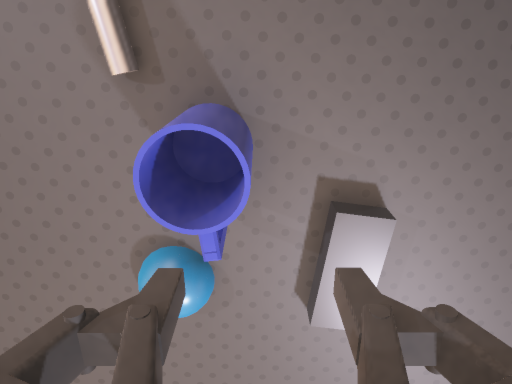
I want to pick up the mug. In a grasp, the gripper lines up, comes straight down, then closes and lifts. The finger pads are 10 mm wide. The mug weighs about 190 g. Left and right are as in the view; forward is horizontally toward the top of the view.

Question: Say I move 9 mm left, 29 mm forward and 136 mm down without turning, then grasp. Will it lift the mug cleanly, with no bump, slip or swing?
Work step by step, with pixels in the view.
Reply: Open fingertips: (208, 114) and (279, 113)
Their height above the table: 60 mm
Way in: a finger hits the mug at (201, 131).
Answer: No.

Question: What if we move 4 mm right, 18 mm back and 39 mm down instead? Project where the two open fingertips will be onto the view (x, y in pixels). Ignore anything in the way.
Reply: (215, 262) and (321, 262)
